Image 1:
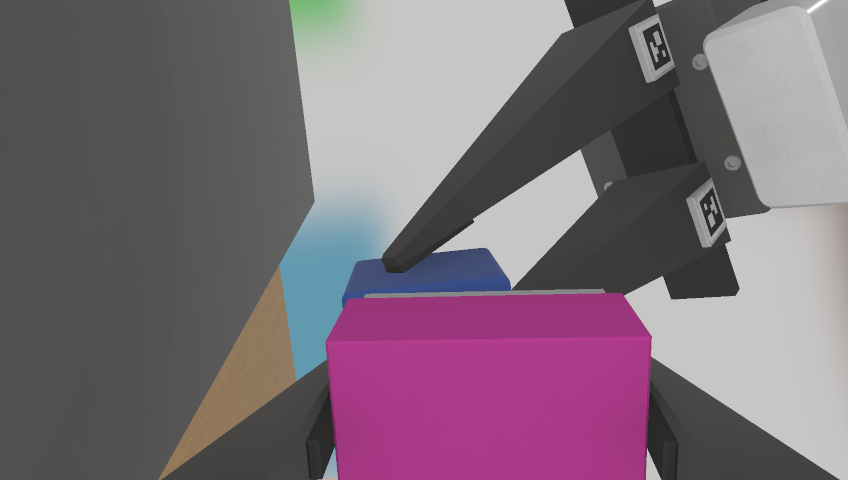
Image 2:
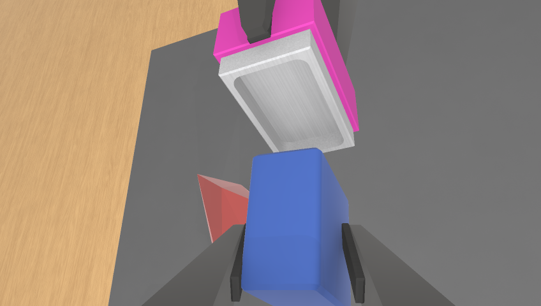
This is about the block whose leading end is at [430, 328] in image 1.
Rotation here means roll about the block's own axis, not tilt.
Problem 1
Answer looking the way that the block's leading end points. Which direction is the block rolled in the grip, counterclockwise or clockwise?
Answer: Counterclockwise
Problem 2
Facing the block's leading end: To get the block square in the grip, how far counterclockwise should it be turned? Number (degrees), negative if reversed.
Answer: 18
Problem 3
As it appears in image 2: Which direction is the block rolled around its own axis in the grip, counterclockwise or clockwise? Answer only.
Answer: Counterclockwise
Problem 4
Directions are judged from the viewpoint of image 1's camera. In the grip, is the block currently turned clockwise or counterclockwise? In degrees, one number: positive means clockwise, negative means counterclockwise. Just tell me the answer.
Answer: 18
